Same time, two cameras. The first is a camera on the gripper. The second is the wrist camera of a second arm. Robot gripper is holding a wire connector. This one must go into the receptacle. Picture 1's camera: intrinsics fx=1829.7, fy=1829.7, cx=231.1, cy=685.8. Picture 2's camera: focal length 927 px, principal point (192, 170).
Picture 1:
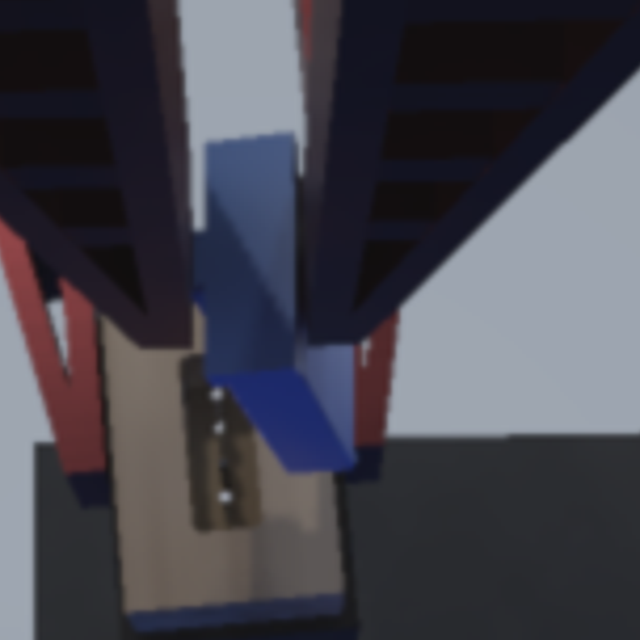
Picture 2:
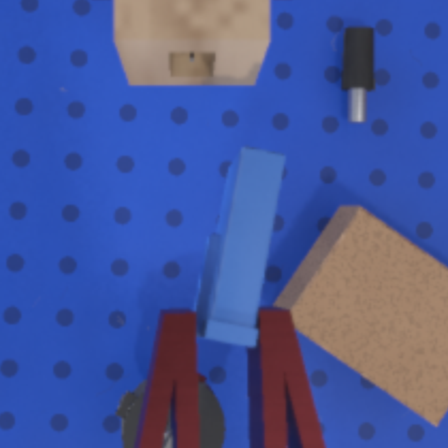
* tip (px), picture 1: (319, 380)
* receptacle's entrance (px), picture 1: (220, 440)
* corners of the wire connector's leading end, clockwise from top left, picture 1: (283, 293), (352, 286), (355, 470), (285, 476)
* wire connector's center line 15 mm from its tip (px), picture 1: (277, 304)
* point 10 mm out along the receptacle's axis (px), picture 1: (214, 407)
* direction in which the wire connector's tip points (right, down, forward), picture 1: [0.24, 0.20, 0.95]
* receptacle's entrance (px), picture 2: (192, 65)
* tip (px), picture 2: (255, 160)
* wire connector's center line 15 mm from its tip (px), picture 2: (234, 273)
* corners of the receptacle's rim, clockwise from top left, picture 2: (167, 51), (216, 51), (213, 76), (170, 76)
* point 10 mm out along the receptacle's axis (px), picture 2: (192, 140)
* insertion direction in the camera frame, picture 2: [0.00, -0.99, 0.10]
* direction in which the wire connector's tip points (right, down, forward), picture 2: [0.19, -0.96, 0.19]
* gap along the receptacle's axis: 13 mm
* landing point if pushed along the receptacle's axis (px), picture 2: (255, 64)
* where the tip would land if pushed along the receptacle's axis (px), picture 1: (318, 425)
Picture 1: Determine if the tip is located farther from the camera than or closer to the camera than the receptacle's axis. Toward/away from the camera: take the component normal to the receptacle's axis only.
farther
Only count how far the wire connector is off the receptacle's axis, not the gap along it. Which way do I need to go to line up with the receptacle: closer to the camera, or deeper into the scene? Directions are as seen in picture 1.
Closer to the camera.
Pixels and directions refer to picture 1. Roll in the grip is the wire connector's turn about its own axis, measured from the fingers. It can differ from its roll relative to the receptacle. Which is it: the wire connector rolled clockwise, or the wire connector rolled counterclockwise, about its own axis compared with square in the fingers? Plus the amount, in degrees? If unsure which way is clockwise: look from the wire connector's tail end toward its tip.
1 degree clockwise
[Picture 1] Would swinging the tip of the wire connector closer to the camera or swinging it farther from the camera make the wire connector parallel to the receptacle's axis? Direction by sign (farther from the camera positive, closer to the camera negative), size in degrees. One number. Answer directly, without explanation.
5
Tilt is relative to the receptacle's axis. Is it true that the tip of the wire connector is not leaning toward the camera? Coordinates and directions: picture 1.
No
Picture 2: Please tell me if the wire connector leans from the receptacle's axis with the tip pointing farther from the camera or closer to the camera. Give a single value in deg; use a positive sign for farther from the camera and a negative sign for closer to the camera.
5
